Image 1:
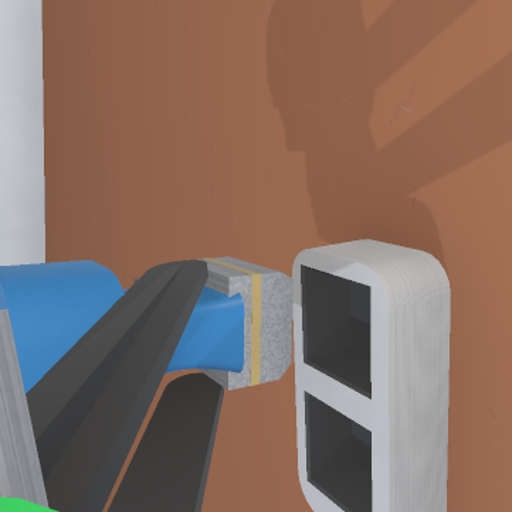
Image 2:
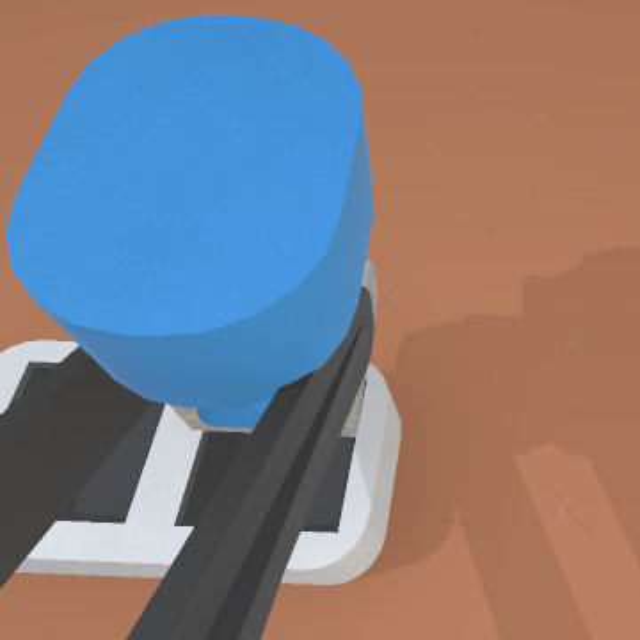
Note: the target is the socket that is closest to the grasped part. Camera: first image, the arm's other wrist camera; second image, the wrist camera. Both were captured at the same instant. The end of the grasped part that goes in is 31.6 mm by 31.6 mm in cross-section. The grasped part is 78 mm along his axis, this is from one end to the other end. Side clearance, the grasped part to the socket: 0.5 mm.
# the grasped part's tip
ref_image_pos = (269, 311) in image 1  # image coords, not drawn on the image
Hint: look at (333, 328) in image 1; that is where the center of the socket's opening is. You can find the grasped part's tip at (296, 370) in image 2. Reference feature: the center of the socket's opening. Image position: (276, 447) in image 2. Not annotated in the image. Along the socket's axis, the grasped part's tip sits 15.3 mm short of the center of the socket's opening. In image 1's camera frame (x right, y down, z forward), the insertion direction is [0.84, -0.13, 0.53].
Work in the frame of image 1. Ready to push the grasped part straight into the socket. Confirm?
Not yet. Tilt the grasped part's tail end 4 degrees down in the image, pivoting on its tip. Shift the grasped part 9.8 mm down in the image and 9.8 mm closer to the camera. Then slide it straight in.
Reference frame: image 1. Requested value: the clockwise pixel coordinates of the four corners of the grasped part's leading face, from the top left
(250, 265), (293, 279), (291, 362), (249, 340)
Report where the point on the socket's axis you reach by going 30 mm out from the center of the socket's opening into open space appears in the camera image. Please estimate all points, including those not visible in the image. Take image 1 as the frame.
(250, 350)
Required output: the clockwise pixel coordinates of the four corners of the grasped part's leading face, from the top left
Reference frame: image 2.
(249, 313), (364, 320), (346, 430), (220, 425)
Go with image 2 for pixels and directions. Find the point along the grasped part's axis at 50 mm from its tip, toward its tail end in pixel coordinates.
(247, 257)
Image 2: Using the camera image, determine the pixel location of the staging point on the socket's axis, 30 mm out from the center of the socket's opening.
(234, 403)
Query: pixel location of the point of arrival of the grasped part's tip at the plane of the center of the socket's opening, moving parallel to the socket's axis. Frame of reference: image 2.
(312, 394)
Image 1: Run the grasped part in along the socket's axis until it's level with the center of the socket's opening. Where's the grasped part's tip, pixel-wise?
(309, 302)
